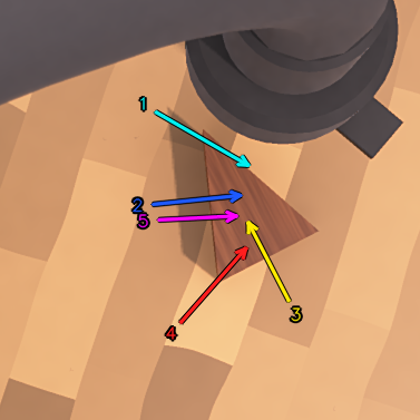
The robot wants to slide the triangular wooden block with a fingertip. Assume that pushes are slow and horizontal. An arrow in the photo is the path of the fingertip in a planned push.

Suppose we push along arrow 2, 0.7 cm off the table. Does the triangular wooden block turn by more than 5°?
Yes.
